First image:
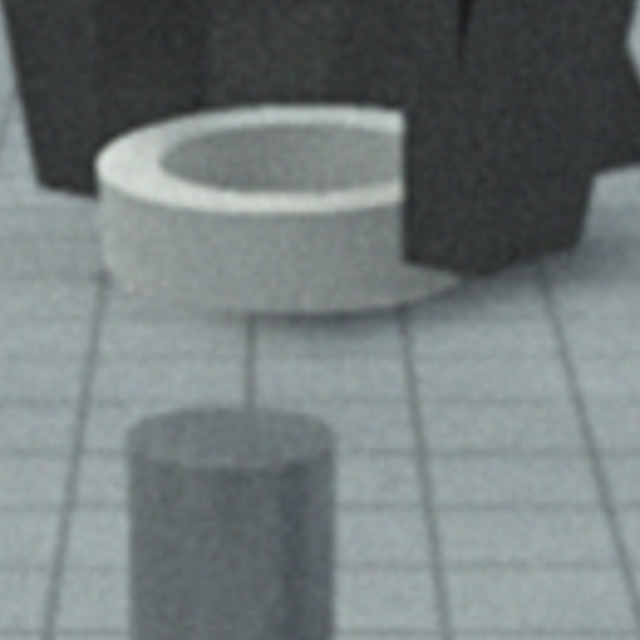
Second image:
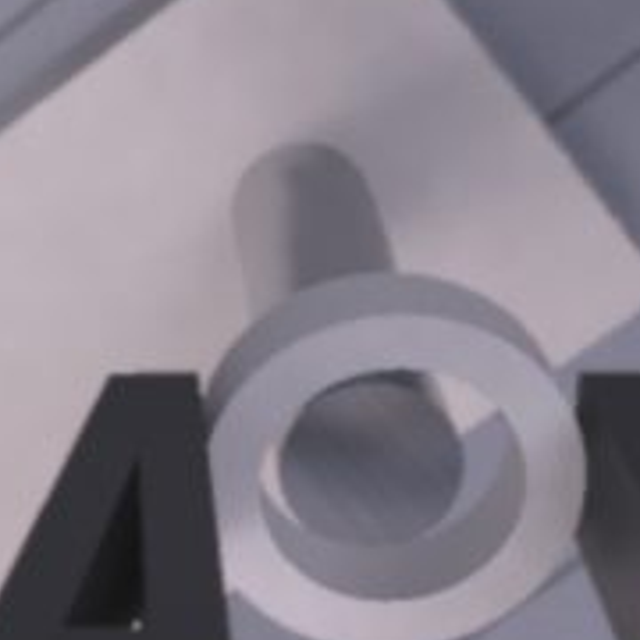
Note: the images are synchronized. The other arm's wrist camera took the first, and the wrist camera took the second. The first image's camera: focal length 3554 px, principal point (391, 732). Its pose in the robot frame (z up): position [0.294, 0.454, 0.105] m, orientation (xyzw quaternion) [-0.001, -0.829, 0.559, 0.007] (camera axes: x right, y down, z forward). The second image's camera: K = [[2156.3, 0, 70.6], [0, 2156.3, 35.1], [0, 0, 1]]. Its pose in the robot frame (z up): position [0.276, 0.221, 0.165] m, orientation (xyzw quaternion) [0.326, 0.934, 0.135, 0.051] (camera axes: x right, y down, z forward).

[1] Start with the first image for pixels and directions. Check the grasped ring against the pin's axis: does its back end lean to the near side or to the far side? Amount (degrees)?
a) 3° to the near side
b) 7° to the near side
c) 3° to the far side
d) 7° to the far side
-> a

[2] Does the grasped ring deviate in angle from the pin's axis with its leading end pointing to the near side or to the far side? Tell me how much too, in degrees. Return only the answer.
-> 3° to the far side

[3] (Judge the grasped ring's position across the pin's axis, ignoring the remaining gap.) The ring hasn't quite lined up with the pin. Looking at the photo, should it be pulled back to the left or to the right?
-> It should be pulled back to the left.

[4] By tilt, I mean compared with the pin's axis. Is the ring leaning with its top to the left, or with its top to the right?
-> Top to the left

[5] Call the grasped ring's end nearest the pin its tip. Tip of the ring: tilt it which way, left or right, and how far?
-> 2° to the left

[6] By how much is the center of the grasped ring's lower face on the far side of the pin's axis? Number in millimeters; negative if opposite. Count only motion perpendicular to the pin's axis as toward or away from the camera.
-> 5.3

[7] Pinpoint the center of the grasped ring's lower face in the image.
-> (295, 256)

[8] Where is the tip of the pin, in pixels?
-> (231, 436)

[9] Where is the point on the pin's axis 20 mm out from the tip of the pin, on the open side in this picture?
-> (228, 46)

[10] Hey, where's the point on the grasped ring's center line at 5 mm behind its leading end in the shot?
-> (293, 162)

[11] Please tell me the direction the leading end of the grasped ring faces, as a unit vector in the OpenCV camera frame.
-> [0.02, 0.91, 0.42]

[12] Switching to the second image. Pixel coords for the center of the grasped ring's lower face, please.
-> (379, 436)

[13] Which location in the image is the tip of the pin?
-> (370, 468)

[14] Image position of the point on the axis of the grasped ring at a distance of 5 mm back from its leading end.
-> (392, 485)

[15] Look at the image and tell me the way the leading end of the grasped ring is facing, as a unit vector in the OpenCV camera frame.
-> [0.00, -0.33, 0.94]

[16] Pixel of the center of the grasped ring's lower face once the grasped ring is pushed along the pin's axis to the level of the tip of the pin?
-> (360, 370)

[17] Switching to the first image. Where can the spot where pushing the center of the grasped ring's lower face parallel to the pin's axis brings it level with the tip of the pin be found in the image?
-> (295, 406)
